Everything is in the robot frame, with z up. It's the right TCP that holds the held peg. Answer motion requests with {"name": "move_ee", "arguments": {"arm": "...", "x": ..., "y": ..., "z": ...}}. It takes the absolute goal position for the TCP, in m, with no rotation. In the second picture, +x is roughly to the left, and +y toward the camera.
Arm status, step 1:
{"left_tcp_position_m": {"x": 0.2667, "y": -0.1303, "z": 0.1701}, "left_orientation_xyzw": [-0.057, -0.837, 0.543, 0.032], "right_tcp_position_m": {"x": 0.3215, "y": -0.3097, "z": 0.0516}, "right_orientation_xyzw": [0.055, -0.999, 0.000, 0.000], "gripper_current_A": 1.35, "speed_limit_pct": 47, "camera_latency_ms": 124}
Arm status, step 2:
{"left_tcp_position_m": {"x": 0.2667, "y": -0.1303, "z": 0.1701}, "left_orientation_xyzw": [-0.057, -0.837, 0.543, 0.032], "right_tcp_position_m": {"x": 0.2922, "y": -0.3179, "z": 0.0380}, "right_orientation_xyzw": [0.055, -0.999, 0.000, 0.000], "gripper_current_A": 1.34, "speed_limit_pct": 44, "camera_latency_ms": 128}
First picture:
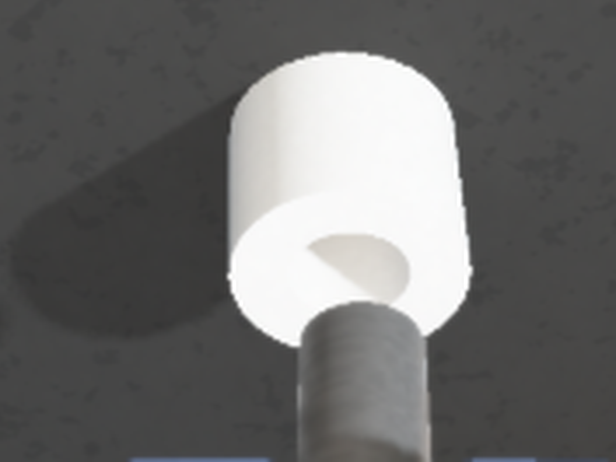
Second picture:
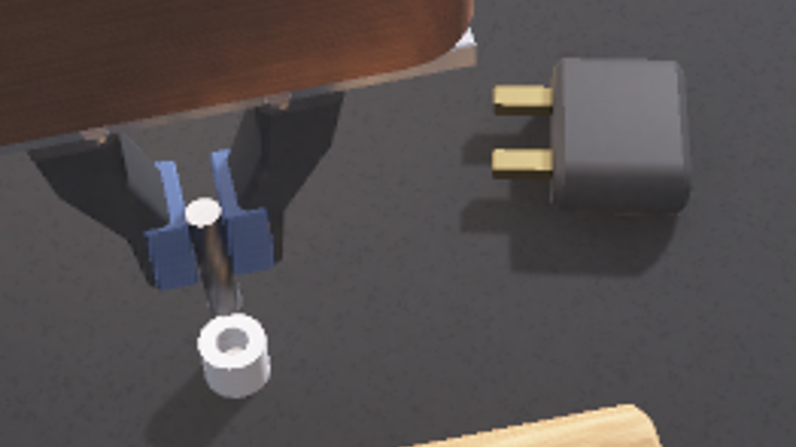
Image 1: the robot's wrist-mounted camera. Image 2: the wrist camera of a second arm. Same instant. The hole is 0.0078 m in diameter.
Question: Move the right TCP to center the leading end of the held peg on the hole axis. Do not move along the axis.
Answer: {"name": "move_ee", "arguments": {"arm": "right", "x": 0.2920, "y": -0.3138, "z": 0.0380}}
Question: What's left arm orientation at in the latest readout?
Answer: [-0.057, -0.837, 0.543, 0.032]
